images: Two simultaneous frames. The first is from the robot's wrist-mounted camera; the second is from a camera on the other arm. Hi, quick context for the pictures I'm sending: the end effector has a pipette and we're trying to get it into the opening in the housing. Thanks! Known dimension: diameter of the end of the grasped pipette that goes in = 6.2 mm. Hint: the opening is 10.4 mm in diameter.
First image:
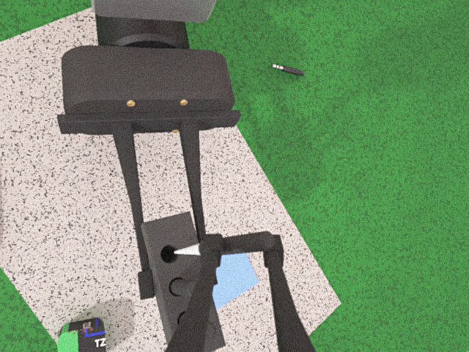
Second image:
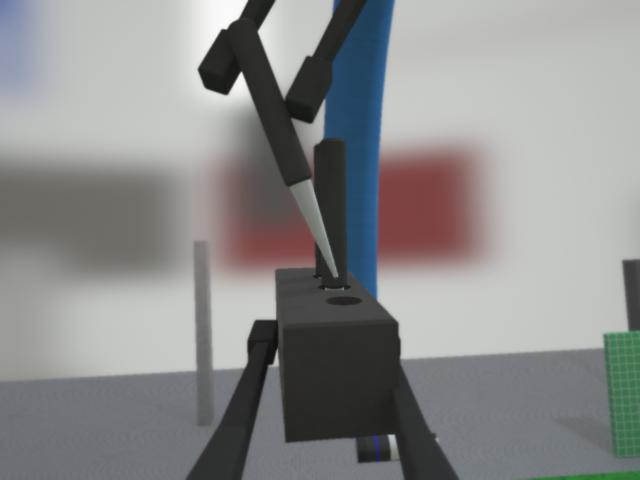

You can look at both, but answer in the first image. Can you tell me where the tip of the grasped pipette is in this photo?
(175, 252)
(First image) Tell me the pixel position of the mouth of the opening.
(169, 253)
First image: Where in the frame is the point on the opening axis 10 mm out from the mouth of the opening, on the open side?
(172, 252)
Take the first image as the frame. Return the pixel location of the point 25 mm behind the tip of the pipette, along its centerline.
(200, 249)
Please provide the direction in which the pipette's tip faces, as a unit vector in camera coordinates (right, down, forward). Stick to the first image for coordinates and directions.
[-0.64, 0.23, 0.74]
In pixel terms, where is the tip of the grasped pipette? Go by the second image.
(336, 276)
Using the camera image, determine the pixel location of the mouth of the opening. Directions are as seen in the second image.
(343, 300)
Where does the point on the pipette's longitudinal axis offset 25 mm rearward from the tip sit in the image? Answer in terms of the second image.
(303, 192)
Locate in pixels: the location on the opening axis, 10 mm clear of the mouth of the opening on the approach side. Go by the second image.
(343, 265)
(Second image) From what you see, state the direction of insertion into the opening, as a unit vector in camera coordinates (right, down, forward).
[0.01, 0.99, 0.11]
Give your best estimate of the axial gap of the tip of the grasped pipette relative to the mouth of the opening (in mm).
6.8
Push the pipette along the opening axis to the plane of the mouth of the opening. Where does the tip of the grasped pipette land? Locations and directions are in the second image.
(336, 301)
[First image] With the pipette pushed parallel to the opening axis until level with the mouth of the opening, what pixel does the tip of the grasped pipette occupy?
(173, 253)
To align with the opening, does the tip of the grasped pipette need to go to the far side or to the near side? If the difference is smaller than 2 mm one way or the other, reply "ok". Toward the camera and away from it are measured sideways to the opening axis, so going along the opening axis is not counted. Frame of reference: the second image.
ok
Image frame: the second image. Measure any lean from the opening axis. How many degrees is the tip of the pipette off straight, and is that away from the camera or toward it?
3°, toward the camera
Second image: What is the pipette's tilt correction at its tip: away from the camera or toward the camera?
The tip needs 3° away from the camera.
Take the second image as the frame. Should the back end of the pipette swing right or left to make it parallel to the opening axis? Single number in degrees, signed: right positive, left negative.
20
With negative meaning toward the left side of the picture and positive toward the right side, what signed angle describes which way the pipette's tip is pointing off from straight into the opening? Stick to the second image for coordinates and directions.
+20°
